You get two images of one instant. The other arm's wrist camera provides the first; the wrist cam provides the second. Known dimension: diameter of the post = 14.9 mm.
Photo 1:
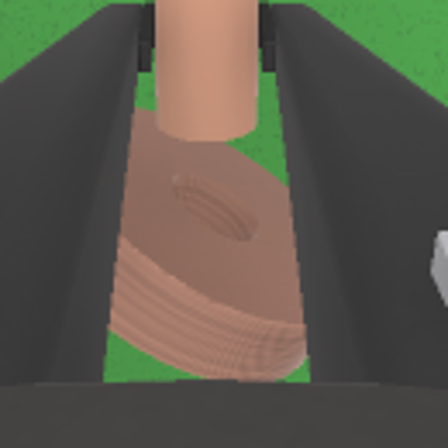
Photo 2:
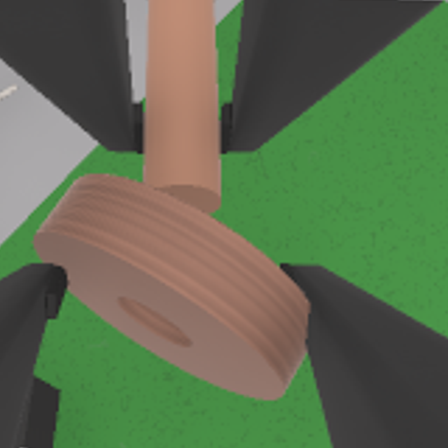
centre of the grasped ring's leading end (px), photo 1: x=216, y=206
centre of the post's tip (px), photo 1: x=206, y=120
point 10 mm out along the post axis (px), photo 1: x=206, y=180
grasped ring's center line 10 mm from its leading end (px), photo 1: x=182, y=252
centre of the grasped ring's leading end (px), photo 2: x=190, y=265
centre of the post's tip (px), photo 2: x=182, y=202
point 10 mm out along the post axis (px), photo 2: x=182, y=252
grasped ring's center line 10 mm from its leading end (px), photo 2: x=160, y=312
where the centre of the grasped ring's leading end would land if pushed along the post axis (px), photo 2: x=190, y=197
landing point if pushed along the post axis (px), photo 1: x=216, y=126

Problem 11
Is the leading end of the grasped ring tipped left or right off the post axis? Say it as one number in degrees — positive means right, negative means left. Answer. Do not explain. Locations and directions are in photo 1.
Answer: 31.3

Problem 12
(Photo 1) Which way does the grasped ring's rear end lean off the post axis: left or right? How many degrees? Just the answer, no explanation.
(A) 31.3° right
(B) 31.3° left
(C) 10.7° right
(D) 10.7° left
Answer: B

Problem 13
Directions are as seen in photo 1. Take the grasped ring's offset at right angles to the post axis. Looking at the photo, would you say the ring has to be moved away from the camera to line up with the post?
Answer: Yes

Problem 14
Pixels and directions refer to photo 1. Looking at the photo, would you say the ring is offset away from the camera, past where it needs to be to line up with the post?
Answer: No

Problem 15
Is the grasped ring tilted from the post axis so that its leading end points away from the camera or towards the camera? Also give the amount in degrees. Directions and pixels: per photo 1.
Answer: towards, 0.3°

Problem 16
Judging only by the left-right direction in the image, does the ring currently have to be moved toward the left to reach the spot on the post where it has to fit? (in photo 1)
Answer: Yes

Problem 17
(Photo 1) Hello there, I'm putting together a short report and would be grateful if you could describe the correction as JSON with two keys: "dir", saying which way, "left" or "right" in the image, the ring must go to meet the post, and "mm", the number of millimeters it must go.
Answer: {"dir": "left", "mm": 1.4}

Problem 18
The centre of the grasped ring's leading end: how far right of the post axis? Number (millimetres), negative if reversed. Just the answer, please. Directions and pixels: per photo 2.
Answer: 1.5

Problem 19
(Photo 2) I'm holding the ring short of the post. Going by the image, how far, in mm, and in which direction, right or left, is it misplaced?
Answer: 1.5 mm, right
